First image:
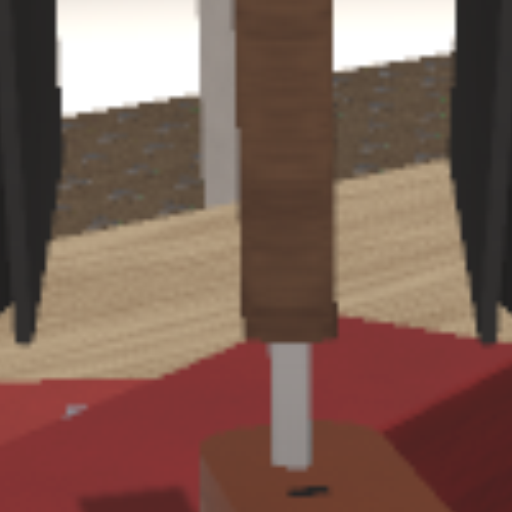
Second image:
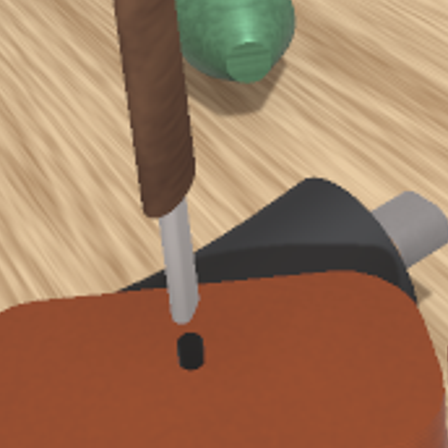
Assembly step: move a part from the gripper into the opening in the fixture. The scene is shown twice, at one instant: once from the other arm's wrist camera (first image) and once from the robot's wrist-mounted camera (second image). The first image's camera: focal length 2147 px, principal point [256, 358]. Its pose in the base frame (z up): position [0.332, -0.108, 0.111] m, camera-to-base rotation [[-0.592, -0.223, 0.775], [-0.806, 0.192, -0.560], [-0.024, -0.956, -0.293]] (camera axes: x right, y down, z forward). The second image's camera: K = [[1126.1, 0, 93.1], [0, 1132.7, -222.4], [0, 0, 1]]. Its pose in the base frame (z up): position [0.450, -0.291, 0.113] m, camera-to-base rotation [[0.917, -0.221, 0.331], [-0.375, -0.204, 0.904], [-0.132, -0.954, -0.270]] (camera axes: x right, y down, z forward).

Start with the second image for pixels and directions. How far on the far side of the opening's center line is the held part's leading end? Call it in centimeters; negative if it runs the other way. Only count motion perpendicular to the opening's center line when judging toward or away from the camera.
0.16

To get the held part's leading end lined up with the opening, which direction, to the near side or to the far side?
Near side

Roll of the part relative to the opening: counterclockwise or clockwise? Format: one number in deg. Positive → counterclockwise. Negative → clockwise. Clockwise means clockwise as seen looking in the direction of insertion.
-21
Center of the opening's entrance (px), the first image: [309, 491]
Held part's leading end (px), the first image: [292, 464]
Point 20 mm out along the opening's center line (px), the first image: [305, 279]
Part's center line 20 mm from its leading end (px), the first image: [287, 250]
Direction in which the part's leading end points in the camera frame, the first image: [0.02, 0.96, 0.29]
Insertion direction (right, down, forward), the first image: [0.02, 0.96, 0.29]
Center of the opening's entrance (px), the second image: [190, 350]
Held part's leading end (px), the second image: [185, 308]
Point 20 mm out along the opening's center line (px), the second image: [162, 140]
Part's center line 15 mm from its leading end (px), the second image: [165, 152]
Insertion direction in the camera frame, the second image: [0.13, 0.95, 0.27]
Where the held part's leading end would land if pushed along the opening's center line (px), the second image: [189, 336]
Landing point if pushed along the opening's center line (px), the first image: [292, 493]

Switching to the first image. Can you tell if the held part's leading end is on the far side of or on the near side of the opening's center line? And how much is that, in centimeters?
0.04 cm to the near side
